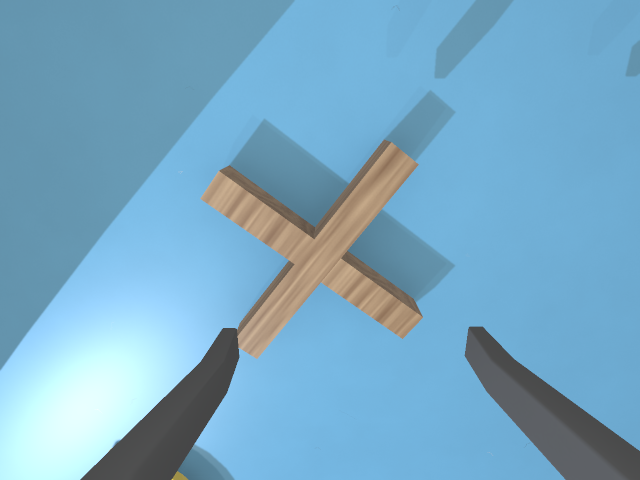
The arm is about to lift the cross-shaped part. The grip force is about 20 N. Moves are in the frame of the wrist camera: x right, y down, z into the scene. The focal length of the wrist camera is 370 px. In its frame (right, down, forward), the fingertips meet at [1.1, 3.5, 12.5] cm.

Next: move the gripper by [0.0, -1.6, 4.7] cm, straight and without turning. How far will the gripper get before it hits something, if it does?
All the way

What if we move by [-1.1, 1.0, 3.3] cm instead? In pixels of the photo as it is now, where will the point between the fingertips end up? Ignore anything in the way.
[318, 344]

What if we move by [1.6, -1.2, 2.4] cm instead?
[385, 295]

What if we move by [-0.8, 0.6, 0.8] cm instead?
[328, 353]

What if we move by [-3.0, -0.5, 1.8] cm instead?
[269, 317]

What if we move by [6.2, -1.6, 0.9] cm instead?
[521, 291]

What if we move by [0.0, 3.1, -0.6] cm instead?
[353, 445]

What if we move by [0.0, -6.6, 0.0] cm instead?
[352, 146]

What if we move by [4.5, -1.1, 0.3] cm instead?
[482, 308]
